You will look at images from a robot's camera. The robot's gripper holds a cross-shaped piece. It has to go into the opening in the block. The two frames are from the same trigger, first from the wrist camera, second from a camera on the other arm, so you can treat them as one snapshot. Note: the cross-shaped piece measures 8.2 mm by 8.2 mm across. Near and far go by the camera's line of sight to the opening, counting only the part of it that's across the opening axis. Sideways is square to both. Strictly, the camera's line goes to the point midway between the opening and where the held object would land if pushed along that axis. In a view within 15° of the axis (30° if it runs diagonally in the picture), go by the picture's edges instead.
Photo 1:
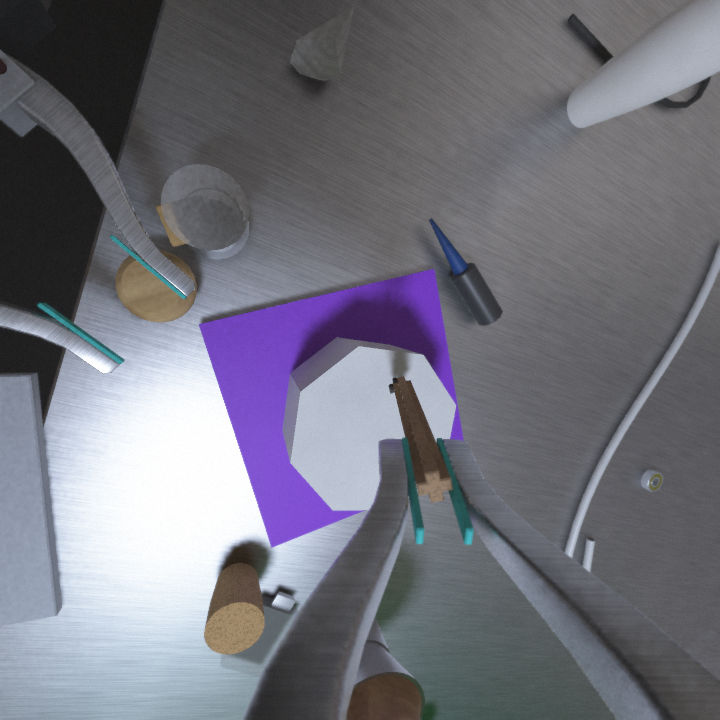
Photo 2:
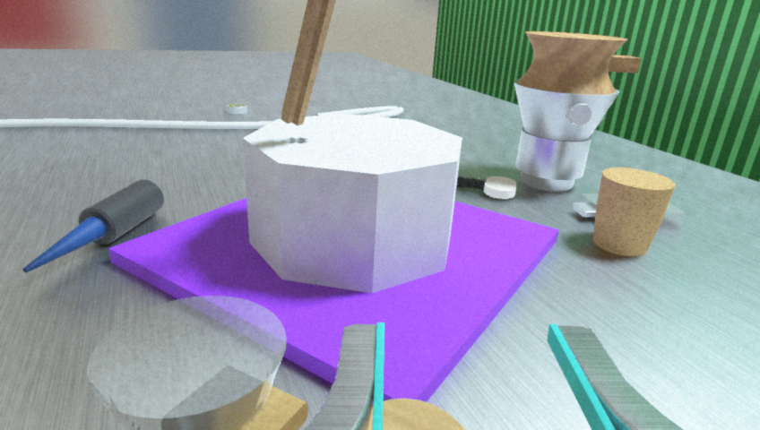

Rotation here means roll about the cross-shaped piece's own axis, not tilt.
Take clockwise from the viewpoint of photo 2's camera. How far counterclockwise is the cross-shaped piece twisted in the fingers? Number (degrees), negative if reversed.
13
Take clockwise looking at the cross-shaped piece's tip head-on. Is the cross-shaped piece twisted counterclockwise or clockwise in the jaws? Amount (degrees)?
13° clockwise
